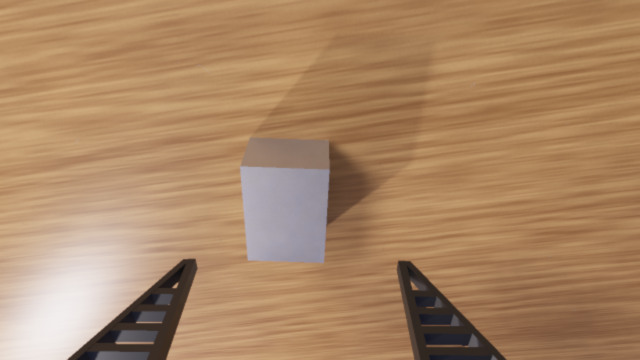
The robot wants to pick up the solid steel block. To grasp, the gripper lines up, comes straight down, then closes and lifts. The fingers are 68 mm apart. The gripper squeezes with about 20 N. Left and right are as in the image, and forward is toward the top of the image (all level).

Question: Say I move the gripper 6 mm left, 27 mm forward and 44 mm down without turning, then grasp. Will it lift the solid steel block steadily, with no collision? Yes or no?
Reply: No
